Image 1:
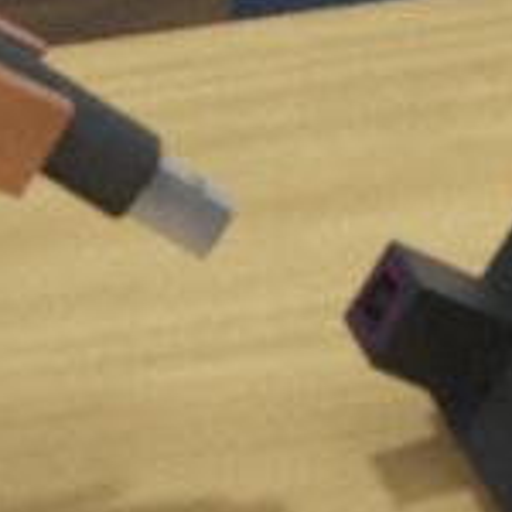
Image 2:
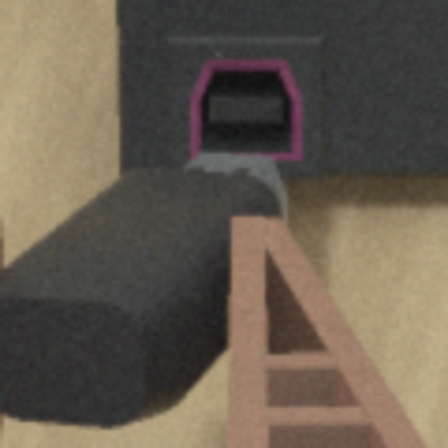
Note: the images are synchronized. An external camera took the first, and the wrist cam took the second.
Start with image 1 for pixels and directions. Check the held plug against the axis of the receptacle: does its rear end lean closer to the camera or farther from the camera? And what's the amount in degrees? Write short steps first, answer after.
If it were straight, the held plug would be seen about 66° from end-on
It's seen about 78° from end-on
Its rear end leans 78 - 66 = 12° farther from the camera, so its leading end points closer to the camera
So: Farther, 12 degrees

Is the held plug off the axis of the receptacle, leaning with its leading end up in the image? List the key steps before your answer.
Leading end at [219, 228]
20 mm back along its center line: [87, 146]
If it were straight, that would be at [84, 170]
The difference has a component of 23.1 px up in the image
At about 8.12 px/mm, that's 23.1 / 8.12 = 2.8 mm
Its rear end leans asin(2.8 / 20) = 8° that way, so its leading end points down in the image
So: No
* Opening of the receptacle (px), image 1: [379, 301]
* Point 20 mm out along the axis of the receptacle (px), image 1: [252, 245]
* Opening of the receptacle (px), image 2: [246, 111]
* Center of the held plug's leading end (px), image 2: [237, 199]
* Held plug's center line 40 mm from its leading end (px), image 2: [81, 345]
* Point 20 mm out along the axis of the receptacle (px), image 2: [245, 181]
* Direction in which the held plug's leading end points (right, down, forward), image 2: [0.22, -0.26, 0.94]
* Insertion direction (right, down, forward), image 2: [-0.03, -0.34, 0.94]
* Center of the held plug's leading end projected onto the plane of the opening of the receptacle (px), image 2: [239, 110]
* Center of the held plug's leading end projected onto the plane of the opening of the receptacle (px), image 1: [378, 298]

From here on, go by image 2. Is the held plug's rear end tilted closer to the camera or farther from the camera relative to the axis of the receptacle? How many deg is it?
Closer, 4 degrees

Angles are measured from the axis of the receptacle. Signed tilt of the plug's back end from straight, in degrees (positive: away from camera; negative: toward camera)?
-4°

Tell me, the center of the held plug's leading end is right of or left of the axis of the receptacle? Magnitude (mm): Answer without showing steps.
Left, 0.6 mm

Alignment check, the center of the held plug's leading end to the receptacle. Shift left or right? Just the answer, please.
Right
